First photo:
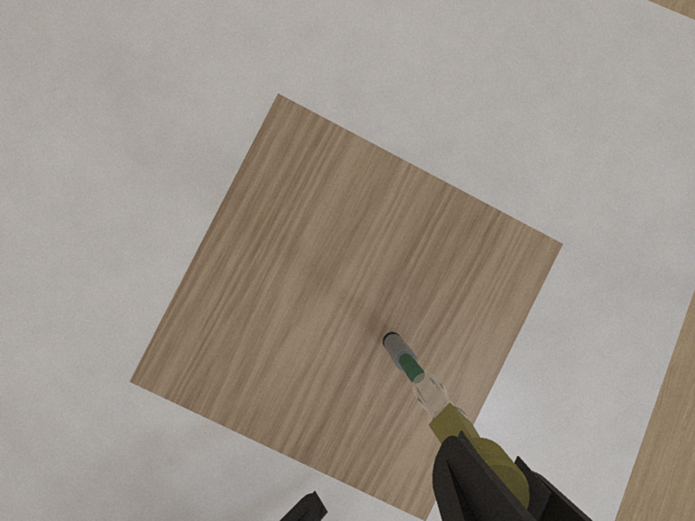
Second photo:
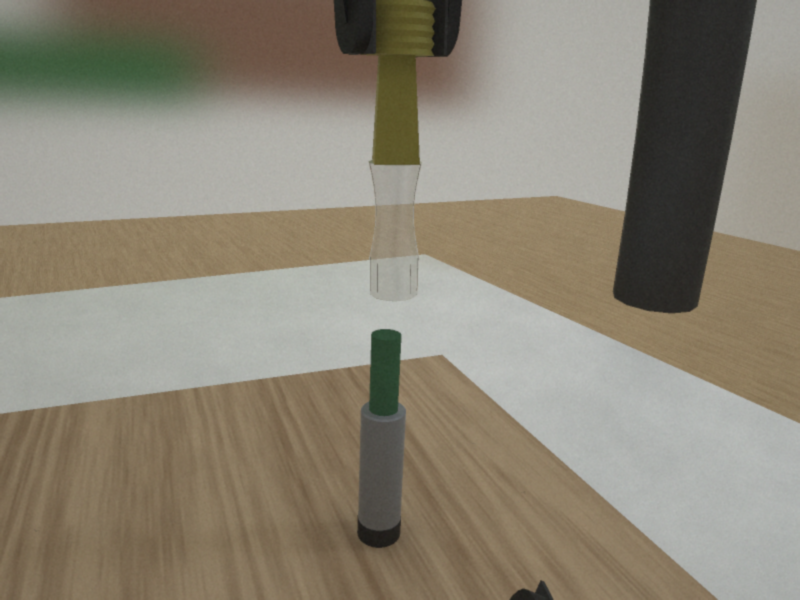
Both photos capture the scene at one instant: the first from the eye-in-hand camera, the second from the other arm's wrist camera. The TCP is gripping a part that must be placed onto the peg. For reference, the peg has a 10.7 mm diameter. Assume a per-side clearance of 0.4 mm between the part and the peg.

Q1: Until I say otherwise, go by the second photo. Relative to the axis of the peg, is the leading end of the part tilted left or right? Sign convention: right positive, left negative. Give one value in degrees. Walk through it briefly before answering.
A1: Leading end at (393, 293)
50 mm back along its center line: (395, 143)
If it were straight, that would be at (400, 143)
The difference has a component of 4.5 px left
At about 3.17 px/mm, that's 4.5 / 3.17 = 1.4 mm
Its tail end leans asin(1.4 / 50) = 2° that way, so its leading end points right
So: 2

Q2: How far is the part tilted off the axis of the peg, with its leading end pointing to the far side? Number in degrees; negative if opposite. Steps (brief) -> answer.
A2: If it were straight, the part would be seen about 72° from end-on
It's seen about 70° from end-on
Its tail end leans 72 - 70 = 2° to the near side, so its leading end points to the far side
So: 2

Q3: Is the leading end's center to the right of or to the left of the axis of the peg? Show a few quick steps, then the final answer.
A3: Leading end at (393, 293), peg at (386, 334)
Gap along the axis ≈ 15.2 mm
Pushed straight on, it lands at (392, 334)
Its miss has a component of 5.6 px right
Scale that way ≈ 2.85 px/mm
Offset = 5.6 / 2.85 = 2.0 mm
So: right
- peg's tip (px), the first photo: (416, 375)
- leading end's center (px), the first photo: (425, 386)
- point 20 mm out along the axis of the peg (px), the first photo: (425, 387)
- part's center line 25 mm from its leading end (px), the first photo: (438, 405)
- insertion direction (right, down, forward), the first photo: [-0.05, -0.01, 1.00]
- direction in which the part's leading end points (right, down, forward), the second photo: [-0.02, 0.94, 0.35]
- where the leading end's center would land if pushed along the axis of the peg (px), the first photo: (419, 376)
